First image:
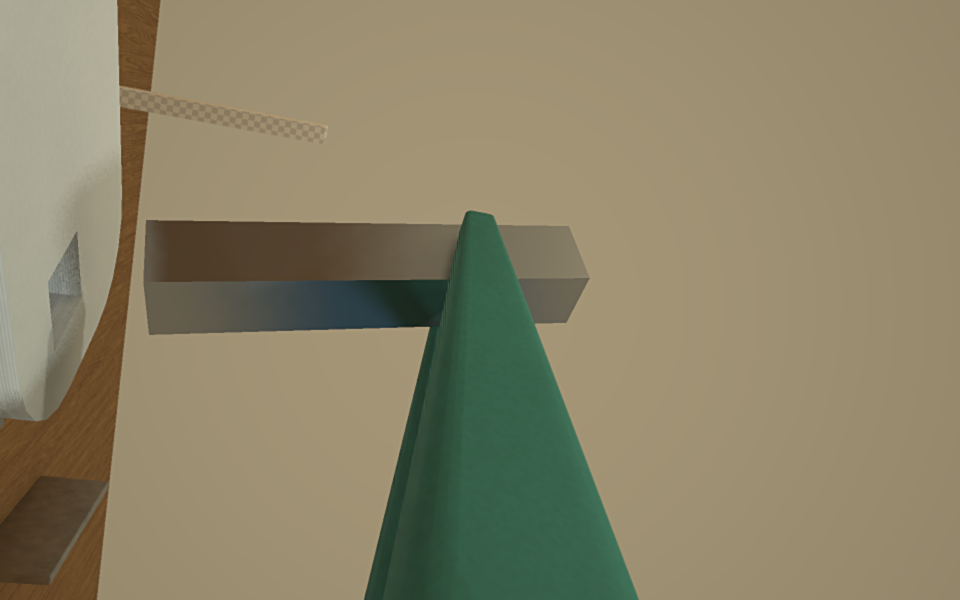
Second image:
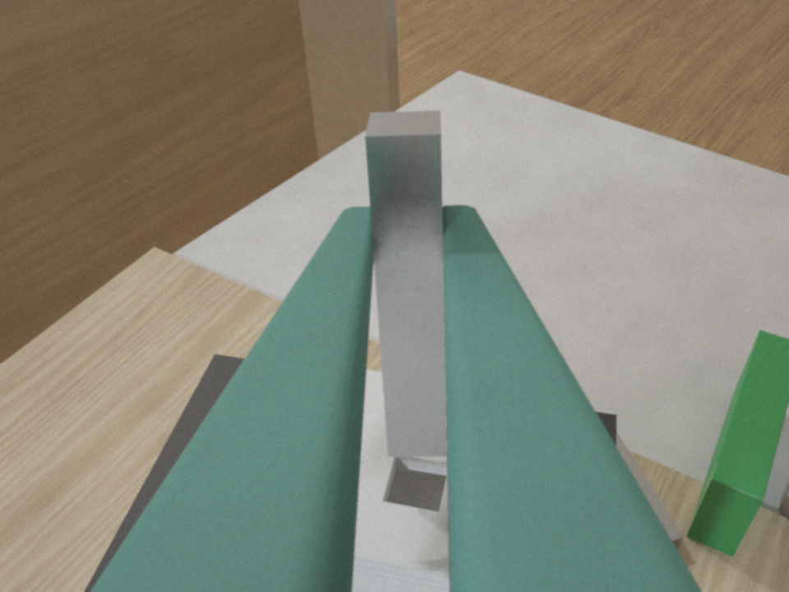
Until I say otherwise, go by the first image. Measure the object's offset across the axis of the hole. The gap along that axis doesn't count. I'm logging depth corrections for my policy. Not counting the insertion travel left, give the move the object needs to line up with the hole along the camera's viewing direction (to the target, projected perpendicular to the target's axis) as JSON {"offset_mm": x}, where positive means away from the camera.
{"offset_mm": -3}
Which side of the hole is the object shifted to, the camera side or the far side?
The far side, 3 mm.
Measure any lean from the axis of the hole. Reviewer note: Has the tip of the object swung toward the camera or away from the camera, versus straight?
The tip has swung 6° toward the camera.
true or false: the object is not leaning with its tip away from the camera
true
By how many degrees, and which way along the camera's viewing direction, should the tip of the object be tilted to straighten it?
6° away from the camera
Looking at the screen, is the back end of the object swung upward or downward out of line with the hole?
upward
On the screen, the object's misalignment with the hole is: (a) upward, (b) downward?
(a) upward
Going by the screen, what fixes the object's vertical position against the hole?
Bring it lower
